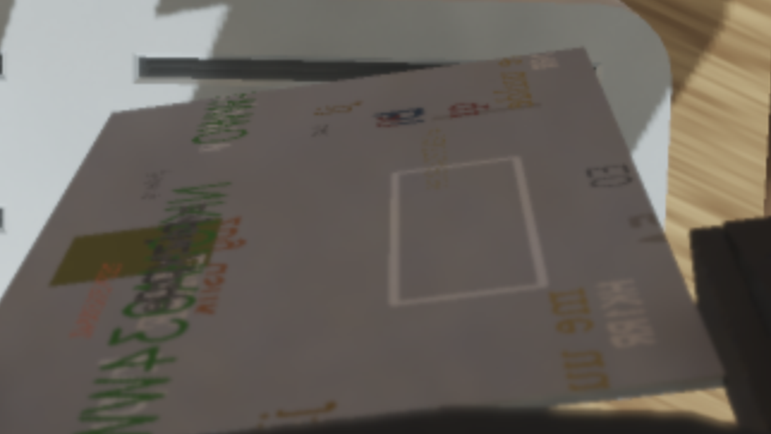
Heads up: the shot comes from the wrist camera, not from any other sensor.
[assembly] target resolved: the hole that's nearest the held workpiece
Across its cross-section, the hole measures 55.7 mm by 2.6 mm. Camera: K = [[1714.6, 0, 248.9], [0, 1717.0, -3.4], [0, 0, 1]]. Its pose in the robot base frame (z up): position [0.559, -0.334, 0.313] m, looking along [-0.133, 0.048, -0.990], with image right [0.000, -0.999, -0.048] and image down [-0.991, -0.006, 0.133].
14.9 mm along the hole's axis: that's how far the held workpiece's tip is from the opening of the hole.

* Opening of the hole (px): [365, 73]
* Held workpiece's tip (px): [344, 83]
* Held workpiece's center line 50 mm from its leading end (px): [325, 236]
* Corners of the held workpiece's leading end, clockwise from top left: [123, 110], [571, 48], [572, 55], [125, 117]
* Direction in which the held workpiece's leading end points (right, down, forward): [0.09, -0.21, 0.97]
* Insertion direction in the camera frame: [0.05, -0.13, 0.99]
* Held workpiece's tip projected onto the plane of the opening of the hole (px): [344, 61]
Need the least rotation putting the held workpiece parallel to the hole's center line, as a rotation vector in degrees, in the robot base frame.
[2, 5, 0]
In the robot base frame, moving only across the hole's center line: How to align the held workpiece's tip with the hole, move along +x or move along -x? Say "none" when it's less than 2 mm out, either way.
none
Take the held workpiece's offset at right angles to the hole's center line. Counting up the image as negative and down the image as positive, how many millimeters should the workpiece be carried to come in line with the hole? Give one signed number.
+1.5 mm
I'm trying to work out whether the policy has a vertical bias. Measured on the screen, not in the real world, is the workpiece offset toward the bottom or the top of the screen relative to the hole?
Top
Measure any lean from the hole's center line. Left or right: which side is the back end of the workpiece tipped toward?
Left
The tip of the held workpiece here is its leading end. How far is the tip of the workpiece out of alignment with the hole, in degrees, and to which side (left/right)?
2 degrees, right
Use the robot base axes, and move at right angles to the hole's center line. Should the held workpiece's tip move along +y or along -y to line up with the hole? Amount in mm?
-y, 2.7 mm
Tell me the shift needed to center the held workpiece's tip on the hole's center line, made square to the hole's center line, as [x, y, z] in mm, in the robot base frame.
[-1.5, -2.7, 0.0]
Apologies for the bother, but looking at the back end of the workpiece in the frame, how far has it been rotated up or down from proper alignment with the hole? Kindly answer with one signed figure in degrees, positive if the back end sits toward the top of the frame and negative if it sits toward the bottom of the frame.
-5°
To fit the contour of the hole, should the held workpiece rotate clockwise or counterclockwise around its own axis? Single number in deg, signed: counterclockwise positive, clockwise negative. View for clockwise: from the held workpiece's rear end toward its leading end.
-10
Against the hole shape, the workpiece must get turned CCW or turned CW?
CW
